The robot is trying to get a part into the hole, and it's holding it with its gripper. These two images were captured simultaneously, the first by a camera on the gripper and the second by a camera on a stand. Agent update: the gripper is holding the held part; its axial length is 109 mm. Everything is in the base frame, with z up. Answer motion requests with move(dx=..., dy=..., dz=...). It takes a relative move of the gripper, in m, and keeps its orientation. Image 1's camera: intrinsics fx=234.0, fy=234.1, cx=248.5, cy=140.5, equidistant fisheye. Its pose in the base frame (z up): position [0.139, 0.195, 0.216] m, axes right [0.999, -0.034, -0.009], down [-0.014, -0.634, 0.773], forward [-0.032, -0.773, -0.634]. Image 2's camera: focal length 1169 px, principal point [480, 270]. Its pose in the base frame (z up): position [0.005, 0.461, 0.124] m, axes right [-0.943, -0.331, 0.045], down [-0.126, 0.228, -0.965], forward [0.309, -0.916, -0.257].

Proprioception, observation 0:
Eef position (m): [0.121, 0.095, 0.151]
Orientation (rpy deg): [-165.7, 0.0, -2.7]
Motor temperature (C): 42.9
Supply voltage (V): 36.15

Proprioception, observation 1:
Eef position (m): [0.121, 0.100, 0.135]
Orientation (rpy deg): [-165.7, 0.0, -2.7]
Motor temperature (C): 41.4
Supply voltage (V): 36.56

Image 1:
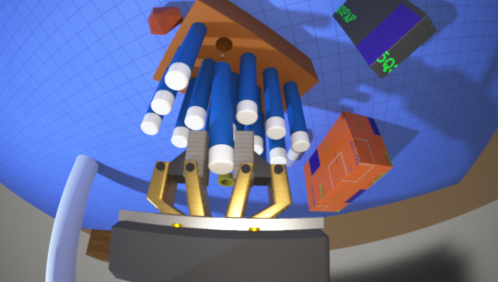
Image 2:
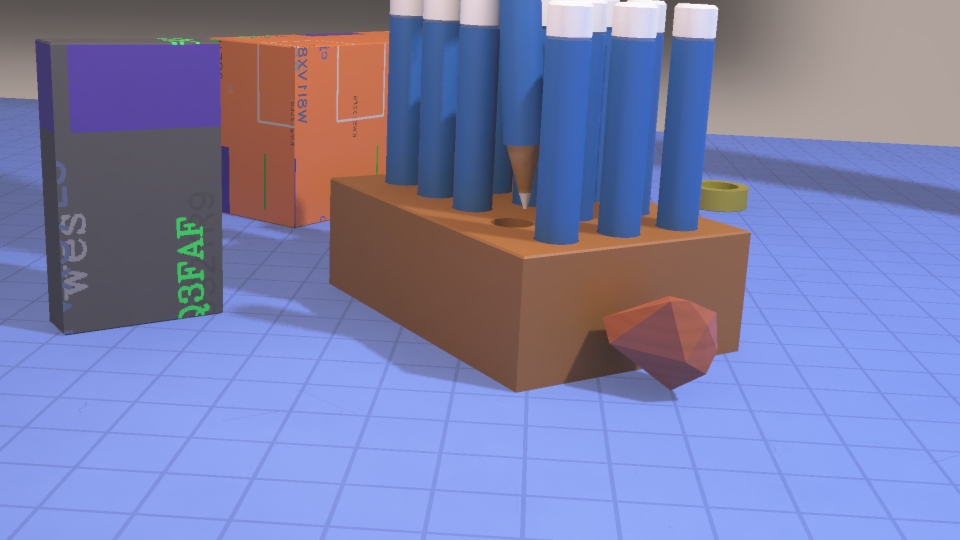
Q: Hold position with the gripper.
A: move(dx=0.000, dy=0.000, dz=0.000)
